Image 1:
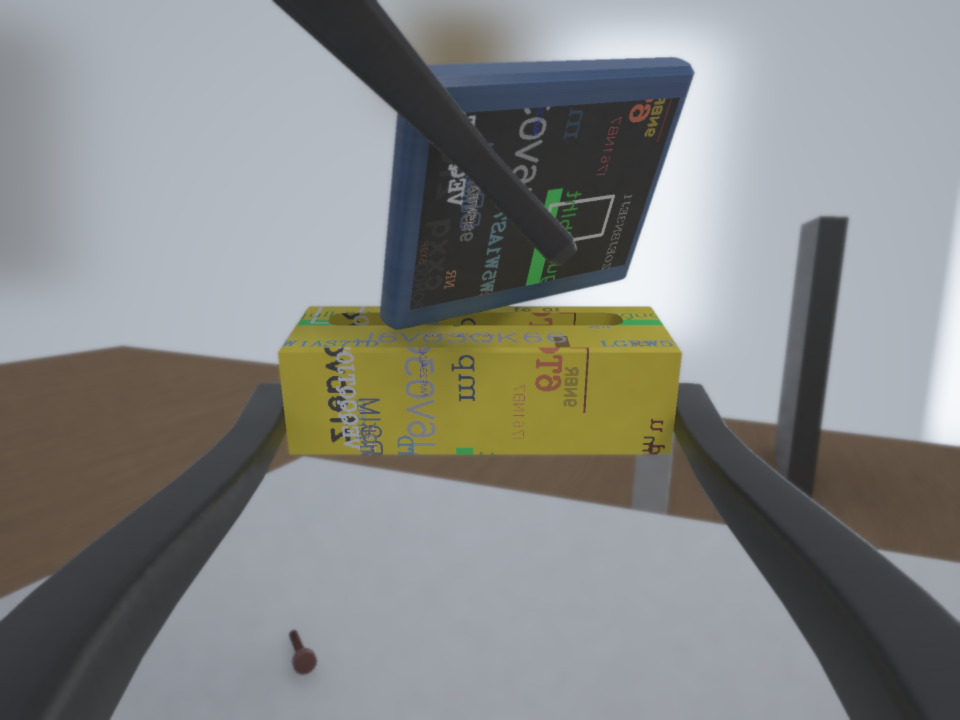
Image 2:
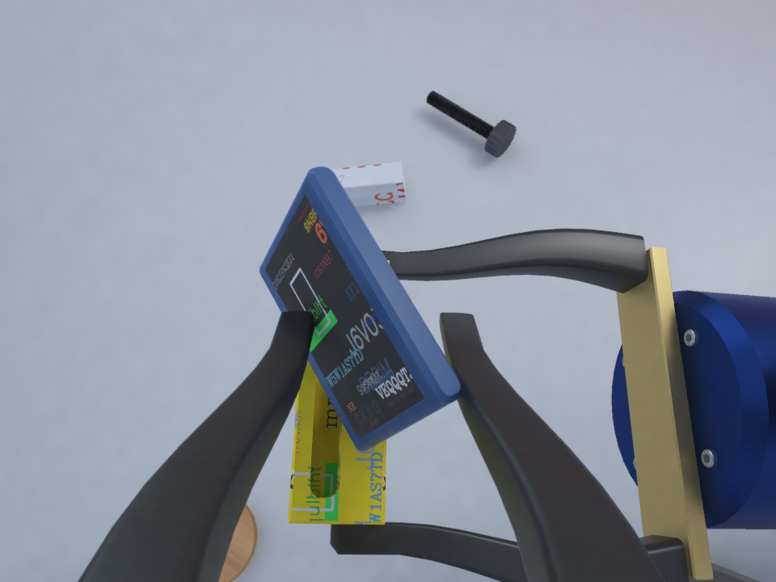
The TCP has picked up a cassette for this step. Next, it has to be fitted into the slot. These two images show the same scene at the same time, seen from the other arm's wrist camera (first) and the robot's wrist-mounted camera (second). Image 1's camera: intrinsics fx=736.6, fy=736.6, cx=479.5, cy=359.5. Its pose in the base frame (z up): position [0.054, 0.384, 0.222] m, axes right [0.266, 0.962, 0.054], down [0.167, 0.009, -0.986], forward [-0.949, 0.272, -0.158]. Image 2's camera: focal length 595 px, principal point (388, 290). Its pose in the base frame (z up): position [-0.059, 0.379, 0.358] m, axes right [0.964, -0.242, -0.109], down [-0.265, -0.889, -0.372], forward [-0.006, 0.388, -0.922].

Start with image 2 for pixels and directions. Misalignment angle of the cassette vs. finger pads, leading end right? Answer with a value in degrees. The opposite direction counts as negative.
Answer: -23
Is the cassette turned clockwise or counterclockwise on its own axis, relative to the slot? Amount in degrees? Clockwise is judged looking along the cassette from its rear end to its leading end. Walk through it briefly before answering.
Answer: Across its leading end, its midline runs from (268, 268) to (365, 444)
Matched to the slot, that would run from (318, 265) to (311, 457)
So it's rolled about 32° counterclockwise
Answer: Counterclockwise, 32°
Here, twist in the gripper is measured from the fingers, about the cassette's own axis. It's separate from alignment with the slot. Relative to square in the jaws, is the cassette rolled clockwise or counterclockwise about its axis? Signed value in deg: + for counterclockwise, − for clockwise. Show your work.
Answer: Across its leading end, its midline runs from (268, 268) to (365, 444)
Square in the fingers, that would run from (321, 265) to (308, 456)
So it's rolled about 34° counterclockwise
Answer: 34
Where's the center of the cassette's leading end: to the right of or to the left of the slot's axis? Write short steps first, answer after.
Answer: Leading end at (315, 353), slot at (329, 383)
Gap along the axis ≈ 3.0 mm
Pushed straight in, it lands at (315, 356)
Its miss has a component of 15.5 px left
Scale that way ≈ 3.84 px/mm
Offset = 15.5 / 3.84 = 4.0 mm
Answer: Left
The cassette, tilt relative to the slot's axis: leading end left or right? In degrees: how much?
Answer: Left, 17°
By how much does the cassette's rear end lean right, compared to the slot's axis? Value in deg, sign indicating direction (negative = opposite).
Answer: 17
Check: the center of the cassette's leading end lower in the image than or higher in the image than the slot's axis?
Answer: Higher
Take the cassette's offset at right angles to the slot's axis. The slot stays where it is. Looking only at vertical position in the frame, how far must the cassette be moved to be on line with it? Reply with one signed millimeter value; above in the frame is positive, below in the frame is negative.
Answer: -7.2 mm
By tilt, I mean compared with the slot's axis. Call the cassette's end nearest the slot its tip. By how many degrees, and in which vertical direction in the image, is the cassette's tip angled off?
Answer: 9° down
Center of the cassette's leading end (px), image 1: (512, 297)
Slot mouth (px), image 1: (475, 318)
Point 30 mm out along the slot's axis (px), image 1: (475, 157)
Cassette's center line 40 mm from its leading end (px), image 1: (557, 94)
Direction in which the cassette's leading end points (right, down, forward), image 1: [-0.15, 0.76, 0.63]
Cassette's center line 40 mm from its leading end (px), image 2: (375, 286)
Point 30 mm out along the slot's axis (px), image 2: (335, 359)
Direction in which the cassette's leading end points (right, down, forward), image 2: [-0.41, 0.43, 0.81]
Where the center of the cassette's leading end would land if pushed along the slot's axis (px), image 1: (511, 311)
